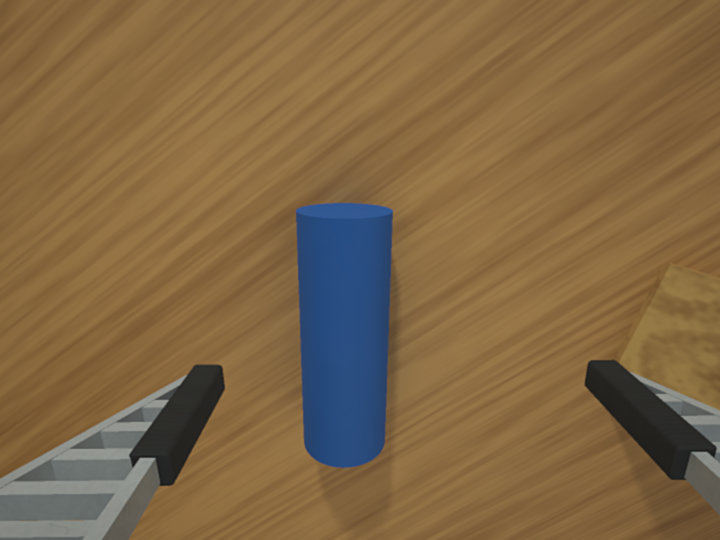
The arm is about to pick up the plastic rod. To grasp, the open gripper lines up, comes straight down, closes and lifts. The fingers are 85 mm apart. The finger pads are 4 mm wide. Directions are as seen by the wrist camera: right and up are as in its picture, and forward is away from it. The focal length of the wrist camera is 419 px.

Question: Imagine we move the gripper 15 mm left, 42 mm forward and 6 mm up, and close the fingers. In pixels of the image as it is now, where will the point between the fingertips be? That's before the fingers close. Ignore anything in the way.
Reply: [345, 324]

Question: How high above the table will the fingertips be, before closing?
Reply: 17 mm

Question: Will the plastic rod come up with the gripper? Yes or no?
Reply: Yes

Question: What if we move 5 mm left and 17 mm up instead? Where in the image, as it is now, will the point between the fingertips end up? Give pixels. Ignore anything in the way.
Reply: [383, 304]

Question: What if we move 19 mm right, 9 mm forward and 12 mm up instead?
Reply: [473, 317]

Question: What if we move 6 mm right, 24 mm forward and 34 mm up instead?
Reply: [417, 238]

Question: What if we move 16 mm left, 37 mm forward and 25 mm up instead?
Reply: [341, 270]

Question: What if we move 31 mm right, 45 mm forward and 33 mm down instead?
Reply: [479, 439]

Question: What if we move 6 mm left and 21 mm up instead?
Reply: [378, 285]

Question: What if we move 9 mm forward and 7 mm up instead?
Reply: [400, 338]
